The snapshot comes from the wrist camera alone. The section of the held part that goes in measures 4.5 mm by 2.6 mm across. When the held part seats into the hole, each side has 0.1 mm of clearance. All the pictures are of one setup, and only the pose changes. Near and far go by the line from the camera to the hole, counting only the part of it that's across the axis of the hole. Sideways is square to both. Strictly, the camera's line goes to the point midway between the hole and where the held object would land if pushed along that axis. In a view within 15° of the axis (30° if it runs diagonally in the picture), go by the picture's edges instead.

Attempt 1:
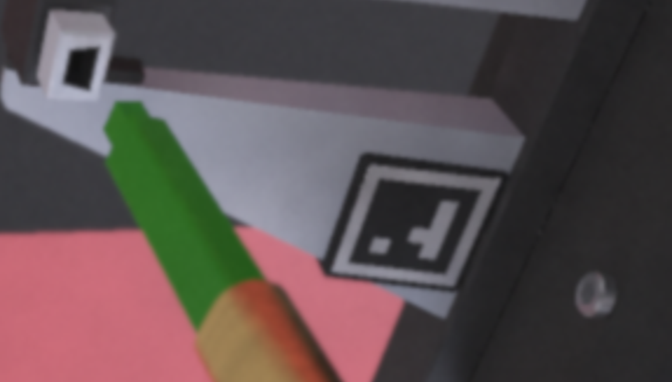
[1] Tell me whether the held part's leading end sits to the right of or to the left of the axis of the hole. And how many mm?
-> 1.3 mm right
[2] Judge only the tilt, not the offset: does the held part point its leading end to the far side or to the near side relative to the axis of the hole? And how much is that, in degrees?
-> 6° to the near side
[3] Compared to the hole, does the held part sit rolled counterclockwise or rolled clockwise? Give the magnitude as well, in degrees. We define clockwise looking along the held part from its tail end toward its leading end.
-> 9° clockwise
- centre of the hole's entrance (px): [80, 68]

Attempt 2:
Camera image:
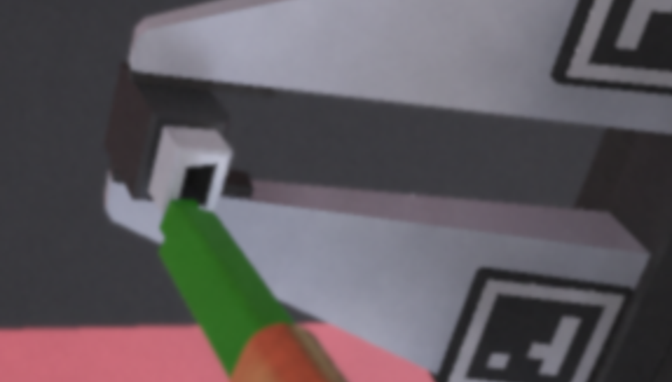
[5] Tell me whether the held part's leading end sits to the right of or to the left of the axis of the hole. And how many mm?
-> 3.5 mm left
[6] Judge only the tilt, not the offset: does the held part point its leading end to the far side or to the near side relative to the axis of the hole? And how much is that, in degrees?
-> 3° to the far side
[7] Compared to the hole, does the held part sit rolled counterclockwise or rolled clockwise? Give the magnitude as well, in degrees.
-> 9° clockwise
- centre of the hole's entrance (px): [196, 184]

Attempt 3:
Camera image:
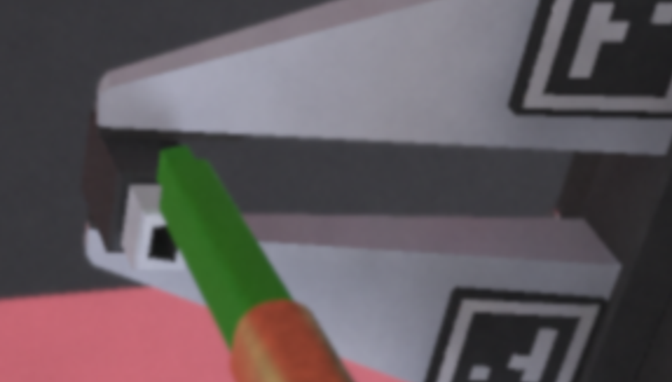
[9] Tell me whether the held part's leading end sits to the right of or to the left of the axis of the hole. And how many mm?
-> 4.3 mm right
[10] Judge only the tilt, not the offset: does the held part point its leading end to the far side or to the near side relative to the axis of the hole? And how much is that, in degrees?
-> 0°
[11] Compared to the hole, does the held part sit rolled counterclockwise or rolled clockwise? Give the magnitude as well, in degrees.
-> 1° counterclockwise
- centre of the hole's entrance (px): [164, 242]
